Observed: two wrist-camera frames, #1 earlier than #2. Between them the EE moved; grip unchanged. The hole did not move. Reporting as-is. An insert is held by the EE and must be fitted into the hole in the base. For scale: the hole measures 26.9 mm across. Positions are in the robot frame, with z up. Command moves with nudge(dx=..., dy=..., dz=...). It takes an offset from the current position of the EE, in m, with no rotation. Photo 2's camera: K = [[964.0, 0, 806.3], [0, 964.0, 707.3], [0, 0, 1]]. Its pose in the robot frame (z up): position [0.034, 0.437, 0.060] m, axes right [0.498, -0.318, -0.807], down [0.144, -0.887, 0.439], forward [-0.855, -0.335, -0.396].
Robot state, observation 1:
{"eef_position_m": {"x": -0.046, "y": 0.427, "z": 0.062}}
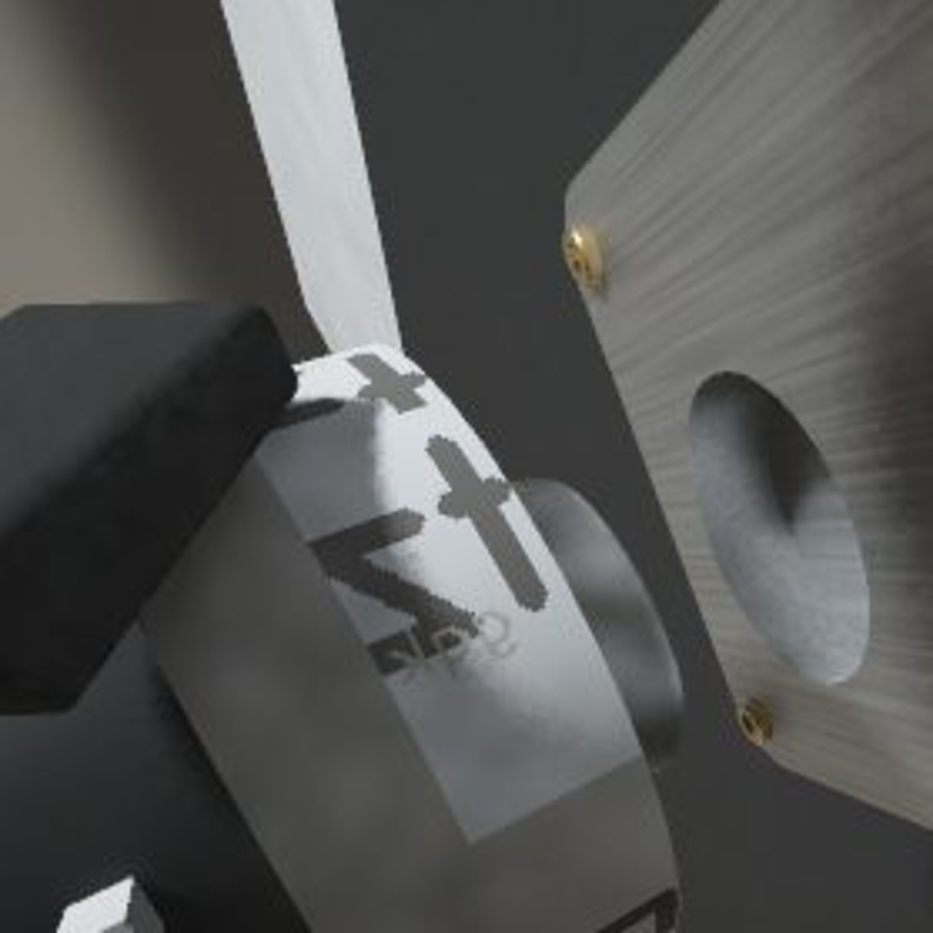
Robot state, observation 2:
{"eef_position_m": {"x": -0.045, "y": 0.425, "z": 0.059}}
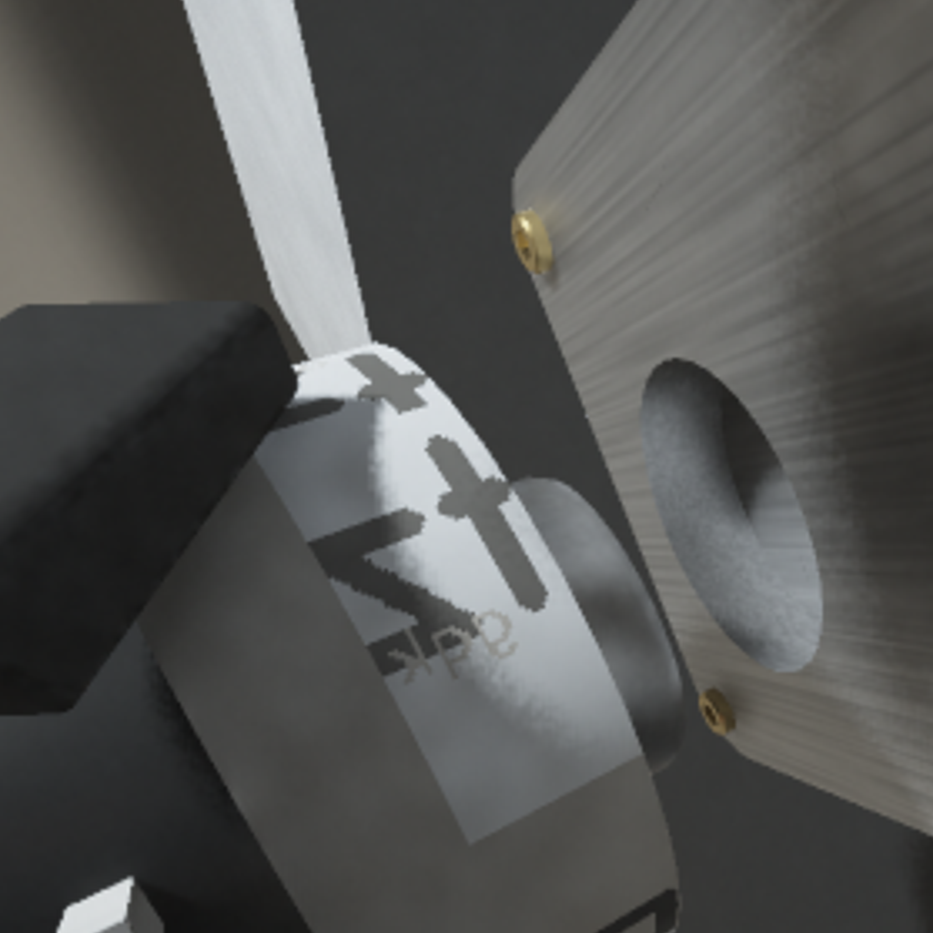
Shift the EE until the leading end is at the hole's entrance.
nudge(dx=0.002, dy=0.004, dz=-0.012)
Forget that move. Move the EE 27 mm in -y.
nudge(dx=0.000, dy=-0.027, dz=0.000)
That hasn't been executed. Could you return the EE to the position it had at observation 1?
nudge(dx=-0.001, dy=0.002, dz=0.003)
